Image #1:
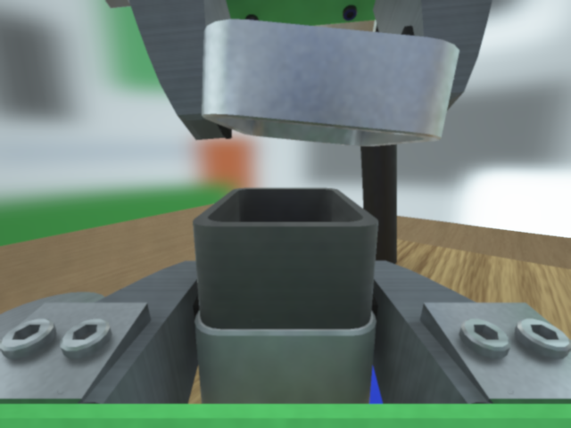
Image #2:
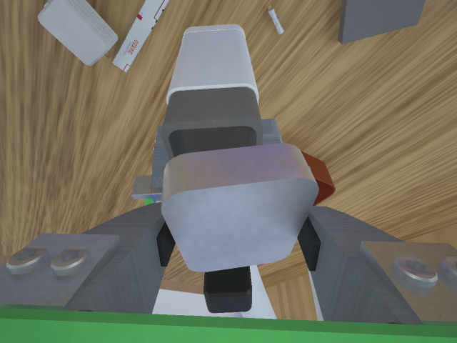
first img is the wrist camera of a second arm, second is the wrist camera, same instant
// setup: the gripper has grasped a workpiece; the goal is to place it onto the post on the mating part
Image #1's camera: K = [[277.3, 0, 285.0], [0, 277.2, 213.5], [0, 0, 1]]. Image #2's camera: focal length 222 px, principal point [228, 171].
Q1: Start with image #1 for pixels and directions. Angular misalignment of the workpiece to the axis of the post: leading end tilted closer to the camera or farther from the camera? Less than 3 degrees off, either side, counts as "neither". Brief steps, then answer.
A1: Leading end at [311, 136]
10 mm back along its center line: [316, 93]
If it were straight, that would be at [312, 92]
The difference has a component of 0.1 px farther from the camera
At about 0.87 px/mm, that's 0.1 / 0.87 = 0.1 mm
Its rear end leans asin(0.1 / 10) = 1° that way, so its leading end points closer to the camera
Final answer: neither
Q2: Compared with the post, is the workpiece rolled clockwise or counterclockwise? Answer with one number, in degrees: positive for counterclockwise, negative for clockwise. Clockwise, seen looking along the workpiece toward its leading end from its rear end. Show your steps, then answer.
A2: Across its leading end, its midline runs from [228, 128] to [394, 144]
Matched to the post, that would run from [228, 128] to [393, 144]
So it's rolled about 1° clockwise
Final answer: -1
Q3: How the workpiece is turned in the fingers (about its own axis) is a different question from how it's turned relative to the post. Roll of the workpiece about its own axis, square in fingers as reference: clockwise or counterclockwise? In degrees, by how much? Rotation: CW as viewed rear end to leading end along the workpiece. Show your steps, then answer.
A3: Across its leading end, its midline runs from [228, 128] to [394, 144]
Square in the fingers, that would run from [228, 128] to [394, 144]
So it's rolled about 0°
Final answer: 0 degrees
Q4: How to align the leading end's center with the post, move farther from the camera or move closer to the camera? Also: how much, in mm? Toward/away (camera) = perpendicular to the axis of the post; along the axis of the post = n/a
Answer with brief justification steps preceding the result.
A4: Image #1: leading end at [311, 136], post at [285, 200]
Image #2: leading end at [234, 204], post at [216, 171]
Let g be the gap along the axis, d the offset away from image #1's camera, and s the offset to the right in image #1
s ≈ 6.4 mm
In image #1 it looks 15.7 mm out along the axis: 0.98 g + 0.18 d - 0.01 s = 15.7
In image #2 it looks 12.2 mm out along the axis: 0.75 g - 0.66 d - 0.03 s = 12.2
Solving: g = 16.2 mm, d = -0.4 mm
Final answer: 0.4 mm farther
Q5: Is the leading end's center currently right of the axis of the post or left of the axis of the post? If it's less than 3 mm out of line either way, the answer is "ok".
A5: Right
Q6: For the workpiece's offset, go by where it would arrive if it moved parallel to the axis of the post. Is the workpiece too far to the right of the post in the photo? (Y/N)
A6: Y
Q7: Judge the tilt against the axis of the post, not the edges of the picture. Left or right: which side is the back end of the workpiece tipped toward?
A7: Right
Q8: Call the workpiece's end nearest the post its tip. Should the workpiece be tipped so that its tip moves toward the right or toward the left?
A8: Its tip should move toward the right.
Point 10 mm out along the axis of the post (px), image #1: [285, 161]
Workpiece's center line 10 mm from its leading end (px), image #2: [239, 229]
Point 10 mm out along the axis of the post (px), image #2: [217, 191]
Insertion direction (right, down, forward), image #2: [-0.04, -0.75, 0.66]
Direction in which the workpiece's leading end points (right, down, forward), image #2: [-0.13, -0.74, 0.66]
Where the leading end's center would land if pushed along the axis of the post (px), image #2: [232, 171]
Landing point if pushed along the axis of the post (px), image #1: [310, 201]
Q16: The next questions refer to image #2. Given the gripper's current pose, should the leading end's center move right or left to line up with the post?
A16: Left
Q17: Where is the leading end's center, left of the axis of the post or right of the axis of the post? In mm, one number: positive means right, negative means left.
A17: 6.4
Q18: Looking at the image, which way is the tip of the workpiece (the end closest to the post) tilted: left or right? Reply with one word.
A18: left
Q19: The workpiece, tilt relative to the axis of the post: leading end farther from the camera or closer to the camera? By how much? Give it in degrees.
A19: 1 degree farther
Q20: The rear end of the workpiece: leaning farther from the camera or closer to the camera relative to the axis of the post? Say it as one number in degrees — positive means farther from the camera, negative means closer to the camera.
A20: -1
